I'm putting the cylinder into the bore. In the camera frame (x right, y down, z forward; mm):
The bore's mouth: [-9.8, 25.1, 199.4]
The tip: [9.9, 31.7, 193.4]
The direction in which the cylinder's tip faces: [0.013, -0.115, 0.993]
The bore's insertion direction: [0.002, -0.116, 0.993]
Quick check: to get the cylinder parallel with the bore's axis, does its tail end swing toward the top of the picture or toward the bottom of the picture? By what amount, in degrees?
0 degrees
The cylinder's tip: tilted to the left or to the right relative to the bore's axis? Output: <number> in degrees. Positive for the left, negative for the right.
-1
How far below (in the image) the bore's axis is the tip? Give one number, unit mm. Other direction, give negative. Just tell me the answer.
+6
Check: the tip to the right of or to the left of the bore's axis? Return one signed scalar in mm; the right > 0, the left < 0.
+20
